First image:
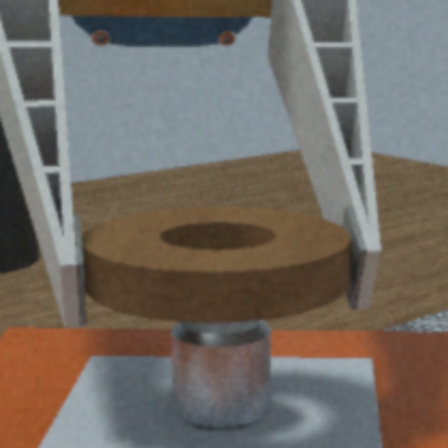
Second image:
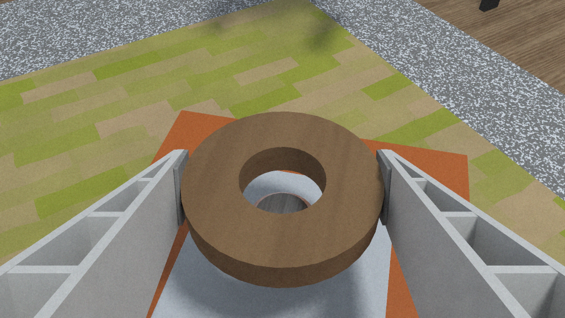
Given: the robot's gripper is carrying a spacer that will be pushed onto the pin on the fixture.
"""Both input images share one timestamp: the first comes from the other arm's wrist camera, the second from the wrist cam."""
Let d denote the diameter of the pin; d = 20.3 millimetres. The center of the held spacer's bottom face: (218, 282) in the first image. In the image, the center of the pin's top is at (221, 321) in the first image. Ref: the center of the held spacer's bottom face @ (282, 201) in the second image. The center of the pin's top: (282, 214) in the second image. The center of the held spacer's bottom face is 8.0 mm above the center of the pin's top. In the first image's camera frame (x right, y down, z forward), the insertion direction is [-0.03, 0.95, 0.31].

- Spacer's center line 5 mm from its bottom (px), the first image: (218, 258)
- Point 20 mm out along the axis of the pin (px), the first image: (219, 225)
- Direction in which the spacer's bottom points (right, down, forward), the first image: [-0.03, 0.95, 0.31]
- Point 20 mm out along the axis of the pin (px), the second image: (282, 168)
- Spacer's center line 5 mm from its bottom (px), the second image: (282, 189)
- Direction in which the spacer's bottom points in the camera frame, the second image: [0.00, 0.68, 0.73]
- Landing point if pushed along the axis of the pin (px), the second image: (282, 218)
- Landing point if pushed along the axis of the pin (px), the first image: (219, 319)
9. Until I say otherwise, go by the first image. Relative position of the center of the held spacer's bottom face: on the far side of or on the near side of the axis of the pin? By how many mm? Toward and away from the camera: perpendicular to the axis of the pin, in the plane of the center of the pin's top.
1 mm to the far side
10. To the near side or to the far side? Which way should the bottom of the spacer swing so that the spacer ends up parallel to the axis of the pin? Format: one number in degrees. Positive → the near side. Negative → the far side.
0
